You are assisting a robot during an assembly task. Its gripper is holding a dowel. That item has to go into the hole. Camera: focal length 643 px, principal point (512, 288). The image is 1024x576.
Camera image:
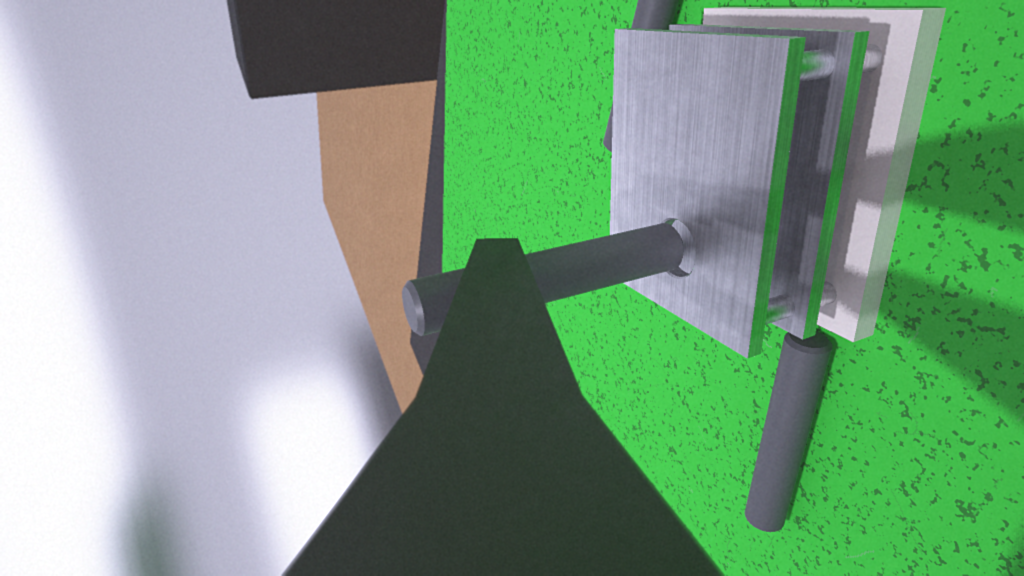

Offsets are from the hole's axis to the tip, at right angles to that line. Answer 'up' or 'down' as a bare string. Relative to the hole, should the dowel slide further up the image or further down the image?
down

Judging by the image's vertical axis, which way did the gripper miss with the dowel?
Up
